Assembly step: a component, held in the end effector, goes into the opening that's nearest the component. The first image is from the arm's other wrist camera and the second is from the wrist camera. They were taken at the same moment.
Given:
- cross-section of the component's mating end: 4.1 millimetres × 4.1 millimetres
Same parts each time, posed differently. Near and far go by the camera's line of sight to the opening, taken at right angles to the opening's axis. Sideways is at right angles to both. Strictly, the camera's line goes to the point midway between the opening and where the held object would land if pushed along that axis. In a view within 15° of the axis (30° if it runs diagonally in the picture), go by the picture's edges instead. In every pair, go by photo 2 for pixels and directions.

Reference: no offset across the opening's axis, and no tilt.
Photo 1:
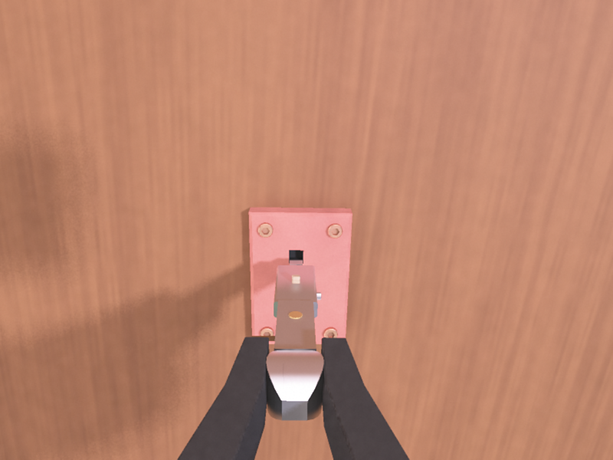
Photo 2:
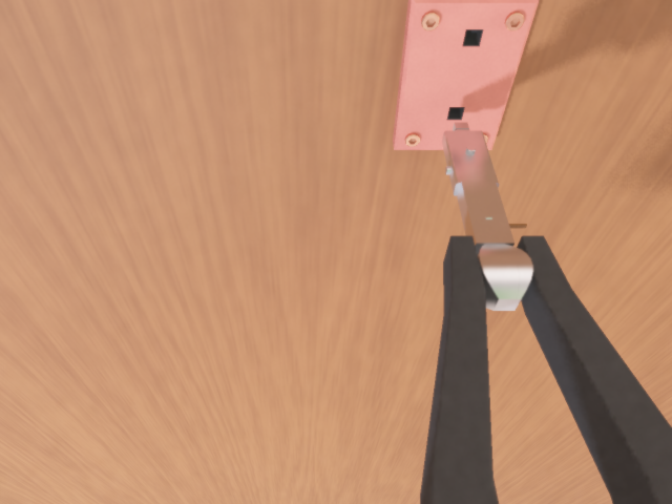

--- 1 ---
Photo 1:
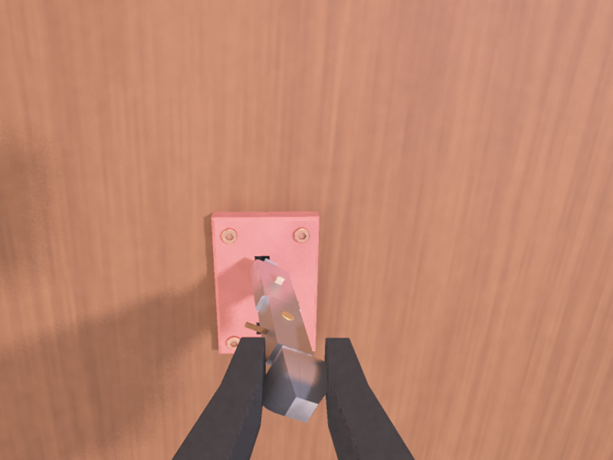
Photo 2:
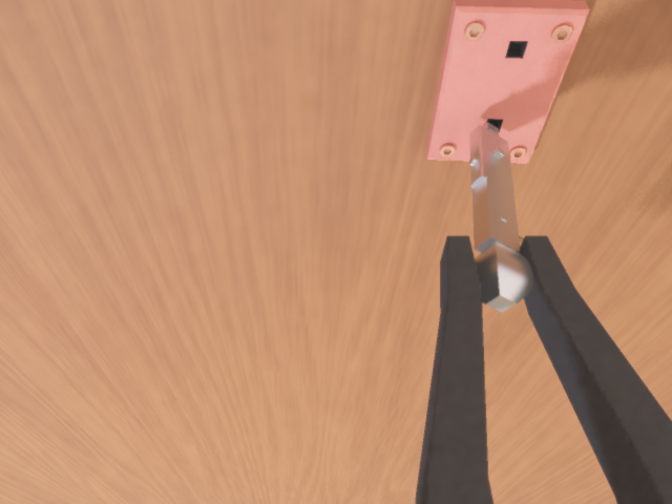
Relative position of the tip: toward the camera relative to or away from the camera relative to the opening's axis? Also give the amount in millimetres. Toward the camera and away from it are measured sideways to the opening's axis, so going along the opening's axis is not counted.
Toward, 0.8 mm

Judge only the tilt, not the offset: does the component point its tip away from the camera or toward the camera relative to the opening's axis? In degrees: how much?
Away, 2.4°

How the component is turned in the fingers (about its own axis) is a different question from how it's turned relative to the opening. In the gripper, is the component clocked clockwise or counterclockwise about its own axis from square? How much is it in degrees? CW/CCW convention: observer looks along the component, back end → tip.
Clockwise, 27.5°
